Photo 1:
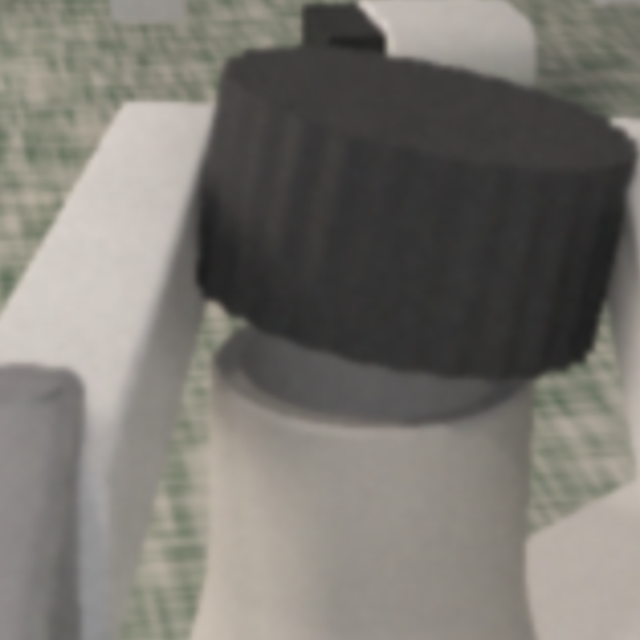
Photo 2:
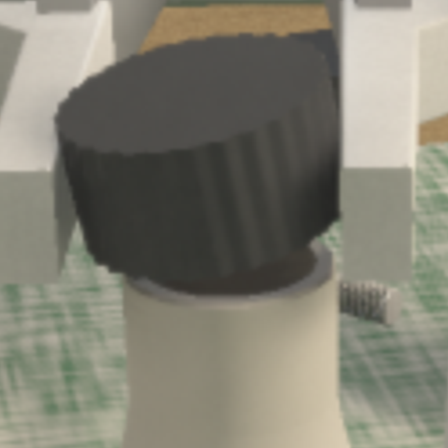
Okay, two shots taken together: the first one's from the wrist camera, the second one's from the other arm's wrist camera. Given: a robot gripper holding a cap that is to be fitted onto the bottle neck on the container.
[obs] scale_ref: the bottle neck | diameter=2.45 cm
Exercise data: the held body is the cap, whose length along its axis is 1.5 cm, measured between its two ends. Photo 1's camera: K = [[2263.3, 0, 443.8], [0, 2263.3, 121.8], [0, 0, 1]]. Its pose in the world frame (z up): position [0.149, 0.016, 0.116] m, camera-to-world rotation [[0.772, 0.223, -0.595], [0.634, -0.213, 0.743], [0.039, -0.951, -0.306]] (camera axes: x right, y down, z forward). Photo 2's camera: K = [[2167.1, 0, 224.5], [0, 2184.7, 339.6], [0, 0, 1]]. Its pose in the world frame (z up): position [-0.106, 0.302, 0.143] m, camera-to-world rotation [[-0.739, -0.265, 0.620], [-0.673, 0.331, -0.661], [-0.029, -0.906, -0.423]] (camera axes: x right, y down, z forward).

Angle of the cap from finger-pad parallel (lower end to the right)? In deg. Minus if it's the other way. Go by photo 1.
-9
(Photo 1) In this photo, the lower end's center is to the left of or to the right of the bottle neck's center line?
Right
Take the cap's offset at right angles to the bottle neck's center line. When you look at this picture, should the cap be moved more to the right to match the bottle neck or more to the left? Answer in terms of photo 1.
left
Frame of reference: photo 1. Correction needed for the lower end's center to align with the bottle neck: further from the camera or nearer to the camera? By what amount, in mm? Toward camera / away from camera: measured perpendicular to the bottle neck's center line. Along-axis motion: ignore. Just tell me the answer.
1 mm further
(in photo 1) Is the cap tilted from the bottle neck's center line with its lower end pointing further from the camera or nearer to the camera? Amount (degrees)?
5 degrees nearer
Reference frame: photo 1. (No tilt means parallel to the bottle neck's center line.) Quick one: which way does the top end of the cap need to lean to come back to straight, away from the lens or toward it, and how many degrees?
Toward the lens, 5°
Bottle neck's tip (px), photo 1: [373, 360]
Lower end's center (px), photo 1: [391, 300]
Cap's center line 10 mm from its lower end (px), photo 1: [418, 172]
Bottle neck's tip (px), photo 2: [228, 261]
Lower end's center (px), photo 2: [217, 214]
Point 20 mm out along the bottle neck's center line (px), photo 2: [223, 92]
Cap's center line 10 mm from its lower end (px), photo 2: [199, 133]
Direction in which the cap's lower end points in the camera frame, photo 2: [0.20, 0.86, 0.48]
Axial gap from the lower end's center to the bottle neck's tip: 5 mm
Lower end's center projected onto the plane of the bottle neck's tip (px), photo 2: [219, 258]
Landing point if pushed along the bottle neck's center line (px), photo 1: [389, 366]
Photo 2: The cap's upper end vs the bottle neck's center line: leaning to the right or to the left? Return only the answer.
Left
